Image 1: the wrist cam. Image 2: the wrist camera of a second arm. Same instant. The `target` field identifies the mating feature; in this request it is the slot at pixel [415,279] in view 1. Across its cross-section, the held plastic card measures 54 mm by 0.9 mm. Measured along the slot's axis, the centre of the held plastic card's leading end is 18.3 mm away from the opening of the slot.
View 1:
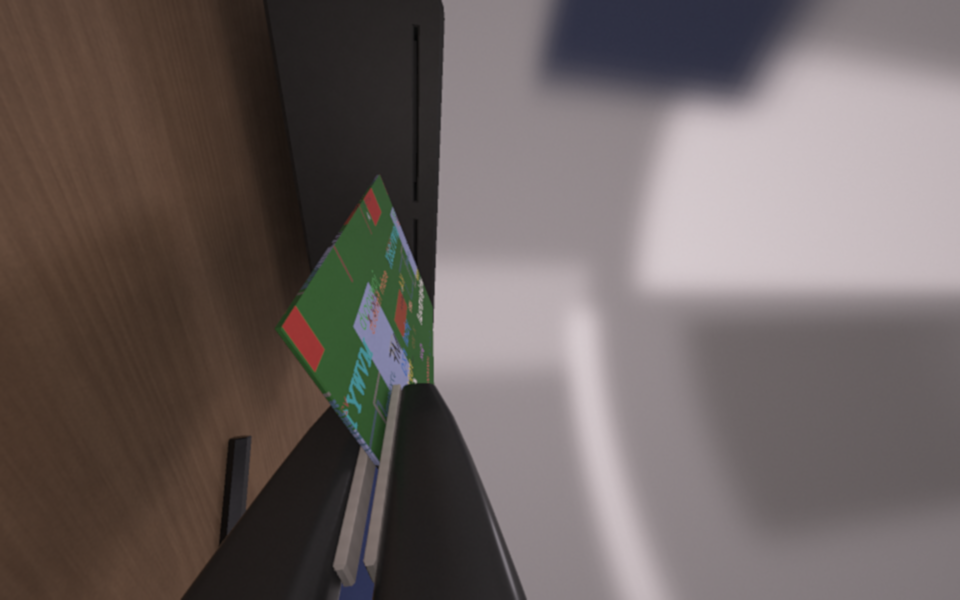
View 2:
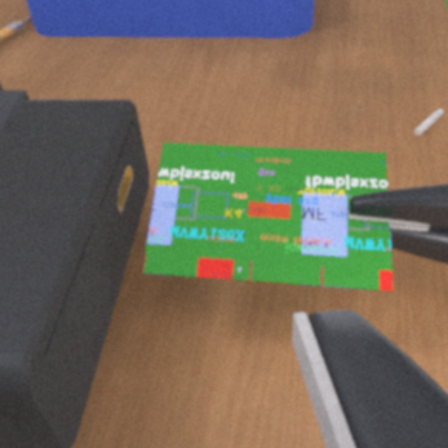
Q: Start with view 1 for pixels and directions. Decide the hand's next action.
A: Swing the held plastic card's rear end 2° to the right, pivoting on its tip. Turn it 20° clockwise, as seen from its rear end. Move the held plastic card 0.003 m to the right and 0.022 m away from the viewer. Then slide it straight in.
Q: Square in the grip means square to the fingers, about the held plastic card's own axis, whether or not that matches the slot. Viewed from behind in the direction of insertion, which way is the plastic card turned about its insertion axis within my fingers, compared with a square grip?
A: Anticlockwise
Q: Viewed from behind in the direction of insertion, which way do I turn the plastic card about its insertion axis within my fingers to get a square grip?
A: Clockwise
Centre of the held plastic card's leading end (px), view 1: [408, 248]
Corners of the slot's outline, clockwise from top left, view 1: [413, 222], [417, 222], [416, 327], [413, 327]
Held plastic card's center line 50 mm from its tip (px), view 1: [397, 327]
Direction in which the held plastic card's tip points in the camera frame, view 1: [-0.13, -0.51, 0.85]
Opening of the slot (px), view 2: [118, 160]
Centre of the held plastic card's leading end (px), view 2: [153, 204]
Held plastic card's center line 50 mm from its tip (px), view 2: [288, 212]
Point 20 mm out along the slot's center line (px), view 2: [167, 160]
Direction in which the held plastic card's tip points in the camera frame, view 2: [-0.99, -0.06, 0.10]
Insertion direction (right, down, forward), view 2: [-0.99, -0.02, 0.13]
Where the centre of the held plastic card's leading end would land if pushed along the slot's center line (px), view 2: [105, 203]
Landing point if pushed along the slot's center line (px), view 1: [408, 231]
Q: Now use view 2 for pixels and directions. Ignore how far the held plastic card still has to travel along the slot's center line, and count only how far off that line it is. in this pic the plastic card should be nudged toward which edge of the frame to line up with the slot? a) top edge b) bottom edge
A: a
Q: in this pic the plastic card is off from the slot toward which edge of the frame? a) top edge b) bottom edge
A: b
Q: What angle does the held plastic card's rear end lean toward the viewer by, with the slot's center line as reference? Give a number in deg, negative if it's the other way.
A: -1
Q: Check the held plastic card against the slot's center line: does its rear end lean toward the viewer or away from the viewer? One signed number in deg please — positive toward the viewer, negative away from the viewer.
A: -1
